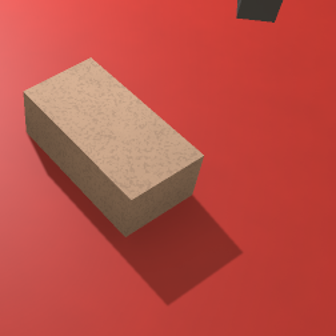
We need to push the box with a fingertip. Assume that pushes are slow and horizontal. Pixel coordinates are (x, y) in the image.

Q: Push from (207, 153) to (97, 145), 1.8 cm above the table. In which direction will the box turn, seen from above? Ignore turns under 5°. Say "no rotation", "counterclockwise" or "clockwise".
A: clockwise
